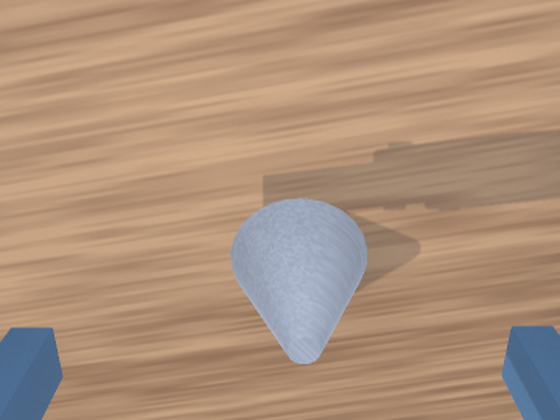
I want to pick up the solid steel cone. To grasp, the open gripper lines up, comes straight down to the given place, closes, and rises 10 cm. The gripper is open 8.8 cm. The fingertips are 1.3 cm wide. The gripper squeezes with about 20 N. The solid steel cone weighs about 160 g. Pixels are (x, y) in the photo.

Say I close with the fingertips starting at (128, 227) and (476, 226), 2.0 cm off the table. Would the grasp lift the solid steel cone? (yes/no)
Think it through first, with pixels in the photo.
Way in: clear.
Between the pads: nothing. They close 0.6 cm to the side of it.
Answer: no
